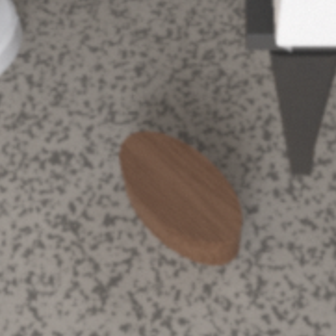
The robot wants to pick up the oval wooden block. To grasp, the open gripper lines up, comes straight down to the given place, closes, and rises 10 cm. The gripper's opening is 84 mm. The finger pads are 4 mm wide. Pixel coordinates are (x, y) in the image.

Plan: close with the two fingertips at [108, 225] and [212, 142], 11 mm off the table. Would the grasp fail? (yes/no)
no
